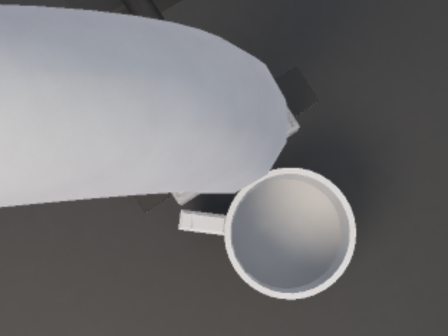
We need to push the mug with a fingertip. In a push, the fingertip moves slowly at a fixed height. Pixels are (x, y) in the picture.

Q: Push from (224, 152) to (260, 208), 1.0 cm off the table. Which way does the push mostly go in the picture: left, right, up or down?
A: down

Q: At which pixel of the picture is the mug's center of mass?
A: (278, 232)

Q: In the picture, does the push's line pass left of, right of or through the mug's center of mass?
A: Through it

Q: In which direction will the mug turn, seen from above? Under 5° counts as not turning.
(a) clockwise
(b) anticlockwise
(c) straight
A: c
